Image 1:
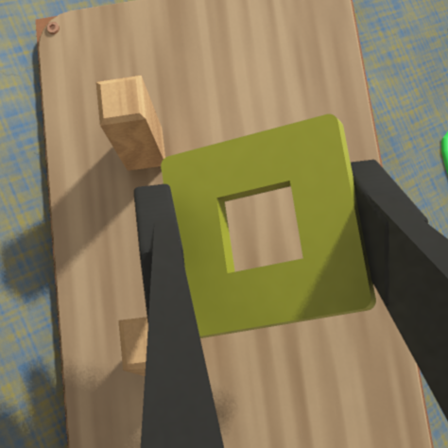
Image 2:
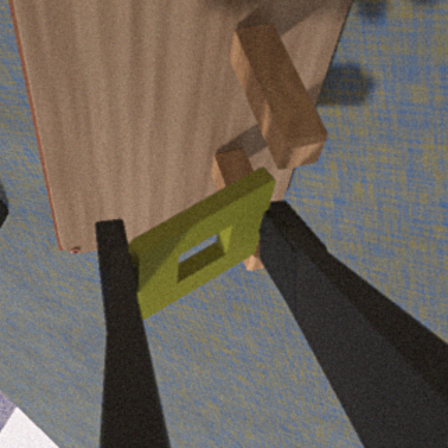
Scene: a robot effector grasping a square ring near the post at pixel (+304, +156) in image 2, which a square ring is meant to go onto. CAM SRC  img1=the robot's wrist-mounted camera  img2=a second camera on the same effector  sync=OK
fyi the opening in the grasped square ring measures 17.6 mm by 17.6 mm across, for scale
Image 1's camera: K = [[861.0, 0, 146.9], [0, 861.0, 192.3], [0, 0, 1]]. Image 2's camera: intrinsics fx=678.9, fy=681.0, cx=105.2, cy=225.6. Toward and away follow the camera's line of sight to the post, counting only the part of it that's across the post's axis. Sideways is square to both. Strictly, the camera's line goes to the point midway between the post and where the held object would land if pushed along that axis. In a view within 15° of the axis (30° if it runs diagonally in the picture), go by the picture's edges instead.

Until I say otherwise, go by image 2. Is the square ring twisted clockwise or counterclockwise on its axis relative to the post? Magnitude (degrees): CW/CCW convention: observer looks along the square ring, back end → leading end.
Counterclockwise, 1 degree
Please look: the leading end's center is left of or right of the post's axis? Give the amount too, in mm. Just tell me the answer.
Left, 36.4 mm
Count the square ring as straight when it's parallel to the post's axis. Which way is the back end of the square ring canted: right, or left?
It's canted right.
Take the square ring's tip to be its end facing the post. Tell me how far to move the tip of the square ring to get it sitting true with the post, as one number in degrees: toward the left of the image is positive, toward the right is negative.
-17°
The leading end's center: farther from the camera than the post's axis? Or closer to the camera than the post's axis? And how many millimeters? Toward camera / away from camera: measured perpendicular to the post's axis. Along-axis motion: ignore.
Farther, 9.8 mm
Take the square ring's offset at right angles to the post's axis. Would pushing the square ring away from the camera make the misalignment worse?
Yes
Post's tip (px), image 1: (144, 341)
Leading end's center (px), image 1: (266, 230)
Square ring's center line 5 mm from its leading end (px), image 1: (258, 227)
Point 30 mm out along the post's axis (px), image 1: (122, 330)
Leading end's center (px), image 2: (193, 241)
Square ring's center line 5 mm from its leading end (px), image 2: (203, 254)
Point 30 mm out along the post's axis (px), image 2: (348, 252)
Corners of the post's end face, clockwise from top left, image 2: (291, 149), (324, 142), (316, 162), (284, 169)
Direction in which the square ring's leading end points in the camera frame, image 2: [-0.52, -0.73, 0.45]
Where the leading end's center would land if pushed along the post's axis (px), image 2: (186, 220)
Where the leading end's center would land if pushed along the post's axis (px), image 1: (266, 236)
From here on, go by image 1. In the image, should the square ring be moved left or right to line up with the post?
Left
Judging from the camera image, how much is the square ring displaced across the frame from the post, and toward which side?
28.9 mm toward the right
